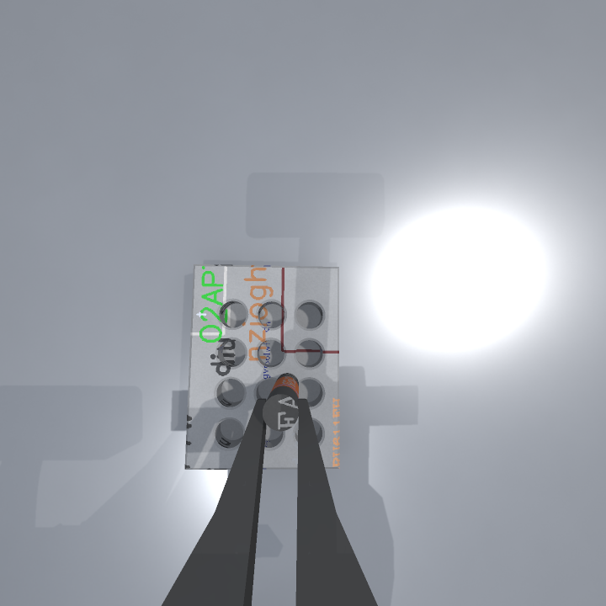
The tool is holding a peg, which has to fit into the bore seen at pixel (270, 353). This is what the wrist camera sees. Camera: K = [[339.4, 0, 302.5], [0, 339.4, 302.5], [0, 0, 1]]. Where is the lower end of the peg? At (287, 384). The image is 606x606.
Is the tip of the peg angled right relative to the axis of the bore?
yes
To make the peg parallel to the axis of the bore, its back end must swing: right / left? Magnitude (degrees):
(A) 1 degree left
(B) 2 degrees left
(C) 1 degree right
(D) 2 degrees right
D
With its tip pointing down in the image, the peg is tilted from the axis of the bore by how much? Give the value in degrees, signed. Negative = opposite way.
0
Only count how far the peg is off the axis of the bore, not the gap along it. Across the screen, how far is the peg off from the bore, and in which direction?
7.5 mm to the right
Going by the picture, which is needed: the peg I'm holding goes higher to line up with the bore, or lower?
higher
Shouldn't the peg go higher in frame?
Yes
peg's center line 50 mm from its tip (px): (281, 409)
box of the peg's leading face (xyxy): [275, 373, 298, 396]
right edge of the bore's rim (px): (284, 353)
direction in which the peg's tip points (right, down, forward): [-0.01, 0.10, 1.00]
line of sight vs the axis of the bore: 4 degrees
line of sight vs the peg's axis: 8 degrees
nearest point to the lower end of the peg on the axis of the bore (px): (270, 353)
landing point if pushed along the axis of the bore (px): (287, 384)
